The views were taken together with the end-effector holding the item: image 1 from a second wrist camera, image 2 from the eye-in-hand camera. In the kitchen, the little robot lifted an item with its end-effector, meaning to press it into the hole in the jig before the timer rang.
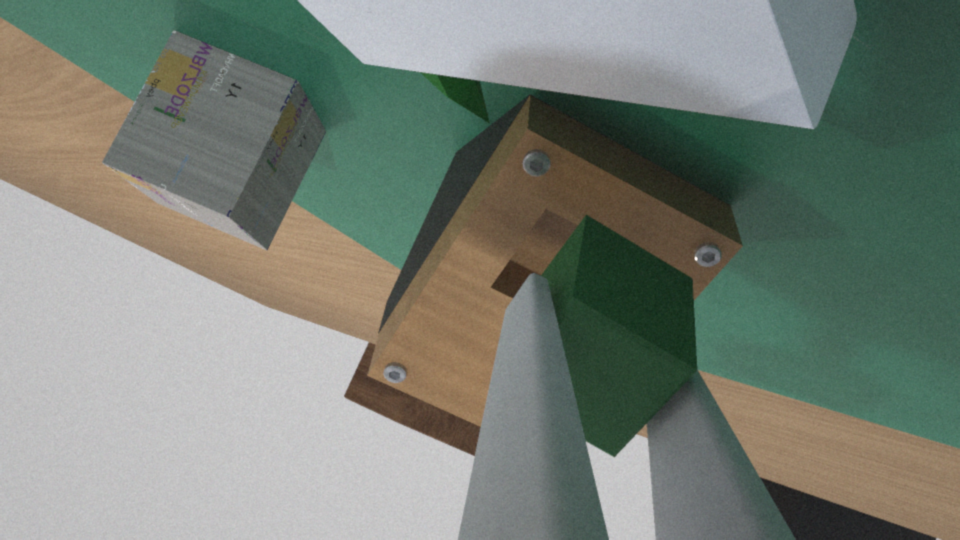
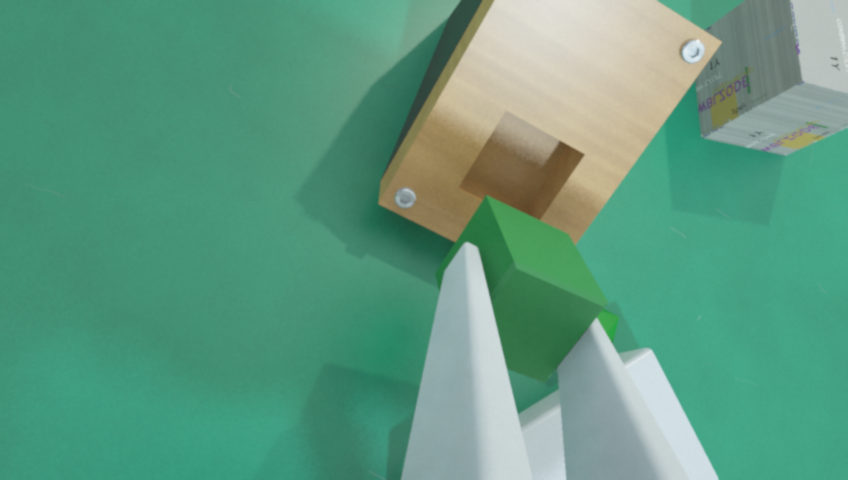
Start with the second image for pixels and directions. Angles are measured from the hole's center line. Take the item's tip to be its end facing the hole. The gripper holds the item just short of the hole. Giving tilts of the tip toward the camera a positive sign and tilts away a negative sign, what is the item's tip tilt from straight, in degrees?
+6°
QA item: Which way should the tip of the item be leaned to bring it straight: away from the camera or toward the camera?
The tip should be leaned 6° away from the camera.
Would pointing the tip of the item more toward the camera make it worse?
Yes
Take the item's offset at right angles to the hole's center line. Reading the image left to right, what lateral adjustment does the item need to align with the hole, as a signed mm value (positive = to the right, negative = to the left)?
+11 mm
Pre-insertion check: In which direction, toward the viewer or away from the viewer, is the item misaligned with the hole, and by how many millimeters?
Away from the viewer, 10 mm
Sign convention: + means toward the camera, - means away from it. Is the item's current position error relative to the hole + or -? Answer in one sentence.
The error is -.
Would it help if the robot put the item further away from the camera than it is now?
No
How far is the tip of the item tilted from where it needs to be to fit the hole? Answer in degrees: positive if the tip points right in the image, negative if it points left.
-4°
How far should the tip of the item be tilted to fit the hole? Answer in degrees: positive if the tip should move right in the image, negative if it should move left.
+4°
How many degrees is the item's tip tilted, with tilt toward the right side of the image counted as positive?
-4°
